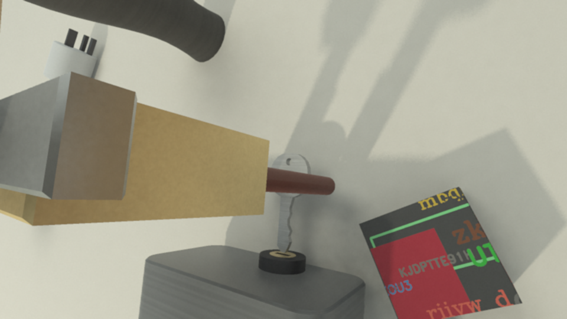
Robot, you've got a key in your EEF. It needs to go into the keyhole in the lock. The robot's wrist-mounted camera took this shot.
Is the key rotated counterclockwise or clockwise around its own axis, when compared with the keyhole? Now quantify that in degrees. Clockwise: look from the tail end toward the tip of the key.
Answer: Can't tell exactly from this view: probably between 17° clockwise and 14° counterclockwise. A closer look or another angle would help.
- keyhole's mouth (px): [282, 254]
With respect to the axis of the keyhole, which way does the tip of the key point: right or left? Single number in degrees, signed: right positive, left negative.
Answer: 0
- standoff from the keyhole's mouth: 1 mm
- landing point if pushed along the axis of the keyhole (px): [284, 254]
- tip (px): [284, 252]
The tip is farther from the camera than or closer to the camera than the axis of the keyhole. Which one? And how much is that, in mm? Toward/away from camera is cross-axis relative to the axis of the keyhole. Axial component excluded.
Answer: Can't tell exactly from this view: probably between 9 mm closer and 2 mm farther. A closer look or another angle would help.
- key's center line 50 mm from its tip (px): [291, 159]
